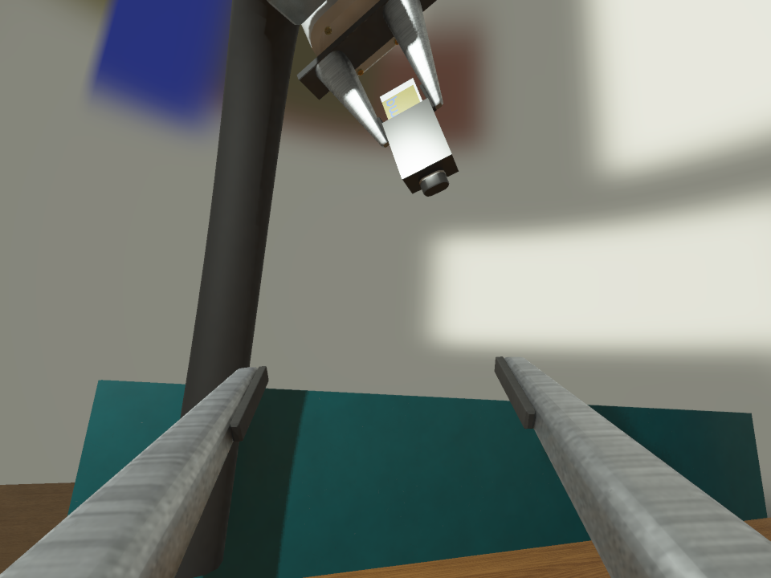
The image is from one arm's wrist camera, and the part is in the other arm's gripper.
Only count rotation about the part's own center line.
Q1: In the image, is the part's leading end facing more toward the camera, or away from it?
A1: Toward
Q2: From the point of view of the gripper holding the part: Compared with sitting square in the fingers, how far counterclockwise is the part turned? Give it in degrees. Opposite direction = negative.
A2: 6
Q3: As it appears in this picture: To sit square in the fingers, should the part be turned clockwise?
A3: No
